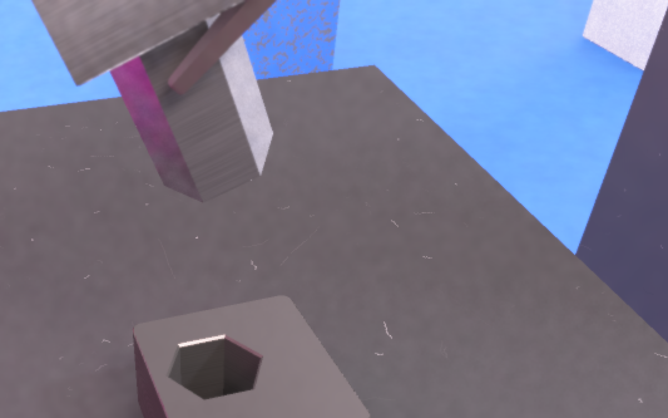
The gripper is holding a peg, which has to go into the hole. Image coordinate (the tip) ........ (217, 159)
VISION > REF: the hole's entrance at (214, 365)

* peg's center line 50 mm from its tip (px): (168, 36)
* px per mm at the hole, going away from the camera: 1.5
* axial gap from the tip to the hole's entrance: 96 mm
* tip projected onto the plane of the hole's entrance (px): (215, 365)
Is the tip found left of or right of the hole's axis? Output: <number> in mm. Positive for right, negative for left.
0
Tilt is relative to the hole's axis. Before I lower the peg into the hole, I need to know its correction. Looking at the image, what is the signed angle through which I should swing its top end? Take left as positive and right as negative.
-17.8°
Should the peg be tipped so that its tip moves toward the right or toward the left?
Its tip should move toward the left.
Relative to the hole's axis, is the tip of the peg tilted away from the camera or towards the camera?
away
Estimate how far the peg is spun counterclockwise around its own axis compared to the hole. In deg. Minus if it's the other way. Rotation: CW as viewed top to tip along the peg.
-4.4
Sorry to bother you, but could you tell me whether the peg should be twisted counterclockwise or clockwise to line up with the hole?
Counterclockwise
